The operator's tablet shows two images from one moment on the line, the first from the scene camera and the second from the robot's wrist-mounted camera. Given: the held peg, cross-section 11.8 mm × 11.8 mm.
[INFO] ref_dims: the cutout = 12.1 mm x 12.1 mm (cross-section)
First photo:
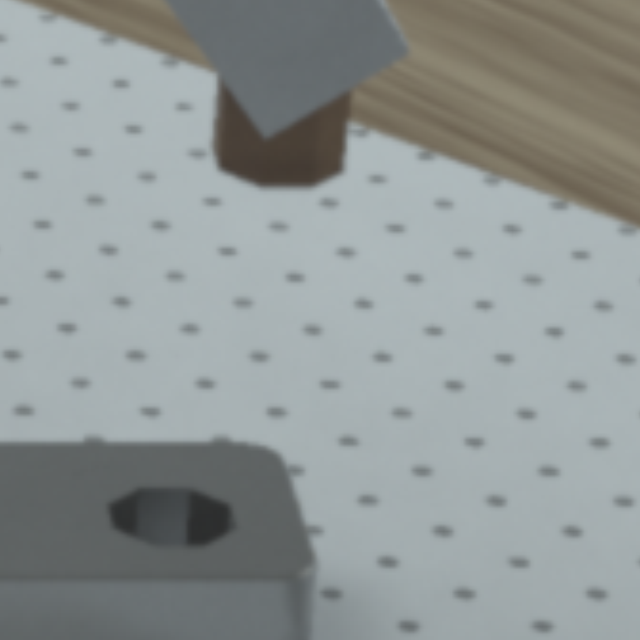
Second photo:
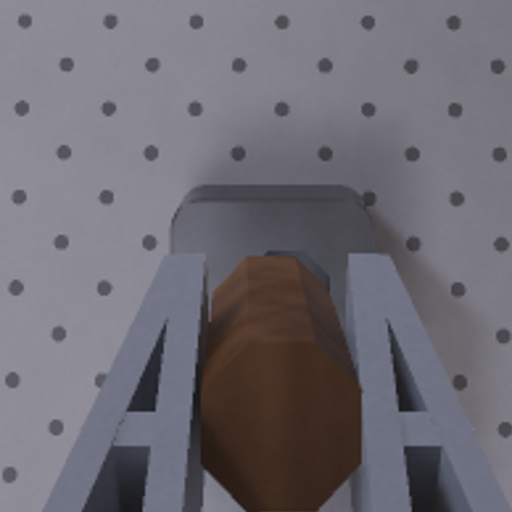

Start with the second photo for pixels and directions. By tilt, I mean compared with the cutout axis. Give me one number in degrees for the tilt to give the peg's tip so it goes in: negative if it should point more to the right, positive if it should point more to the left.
-2°
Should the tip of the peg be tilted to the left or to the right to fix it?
The tip should be tilted to the right.
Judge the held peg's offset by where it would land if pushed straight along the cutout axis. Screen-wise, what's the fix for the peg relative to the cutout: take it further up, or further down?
Take it further down on the screen.
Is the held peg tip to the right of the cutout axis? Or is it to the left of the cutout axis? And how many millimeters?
2.0 mm left
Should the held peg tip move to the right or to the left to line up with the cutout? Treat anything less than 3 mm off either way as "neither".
neither
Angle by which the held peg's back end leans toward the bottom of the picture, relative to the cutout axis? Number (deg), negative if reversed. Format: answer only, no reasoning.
0
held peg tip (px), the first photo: (277, 160)
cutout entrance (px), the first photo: (172, 516)
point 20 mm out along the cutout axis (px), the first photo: (186, 328)
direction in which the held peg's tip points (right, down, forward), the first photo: [-0.07, 0.82, 0.56]
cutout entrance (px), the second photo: (286, 295)
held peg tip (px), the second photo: (271, 316)
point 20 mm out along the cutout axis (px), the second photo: (288, 343)
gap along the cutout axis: 36.3 mm
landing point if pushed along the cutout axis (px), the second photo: (272, 237)
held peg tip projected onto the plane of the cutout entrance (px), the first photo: (248, 507)
